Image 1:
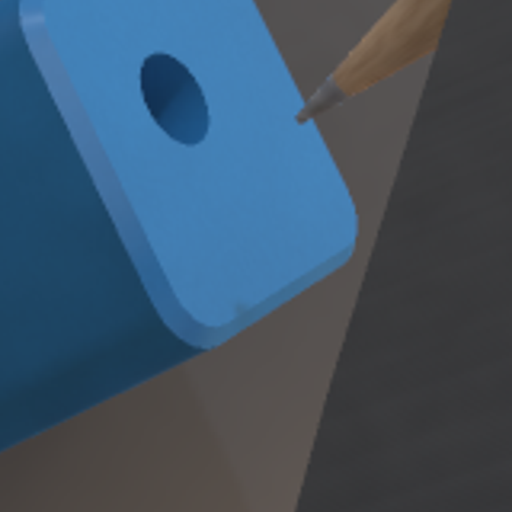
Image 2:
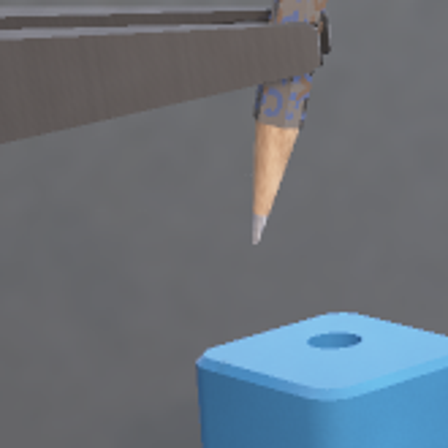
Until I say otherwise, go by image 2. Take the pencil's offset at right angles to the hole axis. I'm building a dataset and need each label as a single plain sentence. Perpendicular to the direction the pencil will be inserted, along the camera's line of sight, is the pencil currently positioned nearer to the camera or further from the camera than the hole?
It is positioned further from the camera.
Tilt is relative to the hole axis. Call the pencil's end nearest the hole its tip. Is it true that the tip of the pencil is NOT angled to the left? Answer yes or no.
no
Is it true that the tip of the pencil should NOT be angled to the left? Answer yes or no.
yes
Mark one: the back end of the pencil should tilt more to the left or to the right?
left
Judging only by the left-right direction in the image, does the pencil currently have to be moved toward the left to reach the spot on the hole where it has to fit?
No
